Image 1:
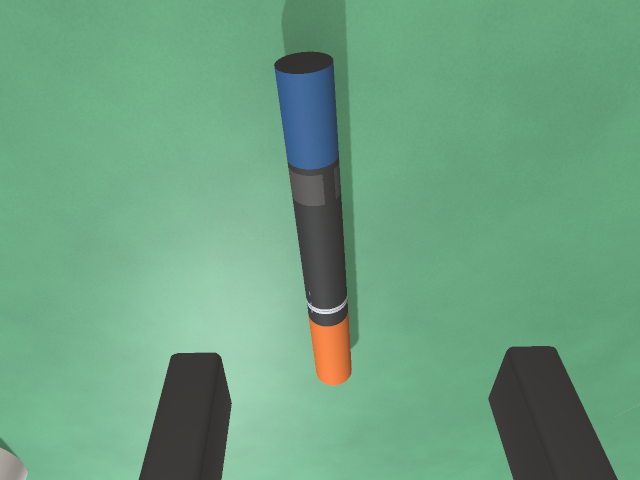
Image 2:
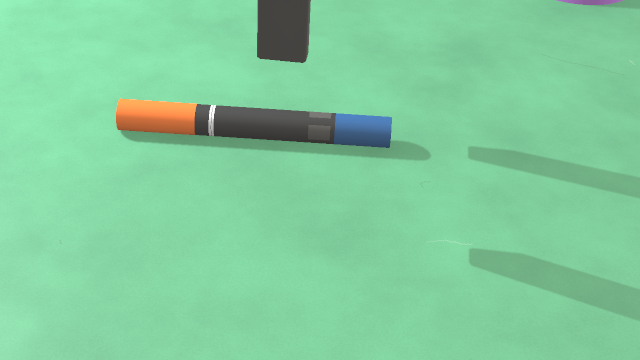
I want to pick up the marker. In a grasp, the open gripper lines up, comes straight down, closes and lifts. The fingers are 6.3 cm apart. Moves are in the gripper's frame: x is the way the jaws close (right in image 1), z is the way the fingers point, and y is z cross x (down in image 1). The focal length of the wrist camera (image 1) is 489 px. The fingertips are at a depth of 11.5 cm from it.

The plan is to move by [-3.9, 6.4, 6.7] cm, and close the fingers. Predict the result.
A finger hits the marker on the way in.

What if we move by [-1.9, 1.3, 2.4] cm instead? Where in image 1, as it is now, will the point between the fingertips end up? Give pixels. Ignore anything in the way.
[288, 331]

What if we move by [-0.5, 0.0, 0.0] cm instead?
[339, 376]

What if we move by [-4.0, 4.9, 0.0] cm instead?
[220, 474]
